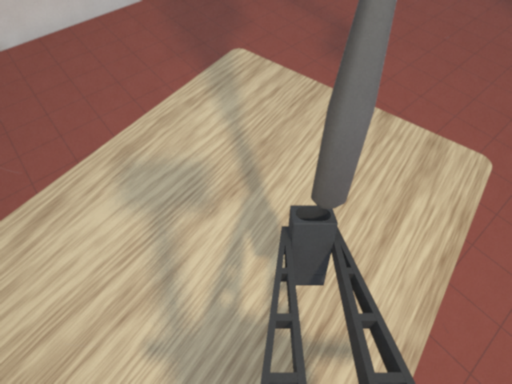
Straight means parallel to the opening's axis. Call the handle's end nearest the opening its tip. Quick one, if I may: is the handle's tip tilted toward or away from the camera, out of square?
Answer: Away
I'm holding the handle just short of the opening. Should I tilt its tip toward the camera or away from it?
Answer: Toward the camera.
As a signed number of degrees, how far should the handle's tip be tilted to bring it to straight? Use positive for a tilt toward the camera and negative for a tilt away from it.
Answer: +6°
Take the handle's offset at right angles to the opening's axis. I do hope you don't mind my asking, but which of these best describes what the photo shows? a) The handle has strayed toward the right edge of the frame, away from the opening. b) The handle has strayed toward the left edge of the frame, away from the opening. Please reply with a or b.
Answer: a
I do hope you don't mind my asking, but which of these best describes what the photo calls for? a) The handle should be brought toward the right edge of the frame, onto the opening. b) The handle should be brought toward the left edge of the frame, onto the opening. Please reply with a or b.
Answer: b
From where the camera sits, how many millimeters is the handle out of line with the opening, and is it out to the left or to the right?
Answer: 5 mm, to the right
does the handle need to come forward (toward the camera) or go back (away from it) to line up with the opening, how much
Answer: back, 2 mm
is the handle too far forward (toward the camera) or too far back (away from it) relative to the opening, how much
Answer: too far forward, 2 mm
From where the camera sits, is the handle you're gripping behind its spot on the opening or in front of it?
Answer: In front
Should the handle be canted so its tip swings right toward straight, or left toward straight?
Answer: Right
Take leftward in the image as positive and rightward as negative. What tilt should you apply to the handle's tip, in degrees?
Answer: -2°
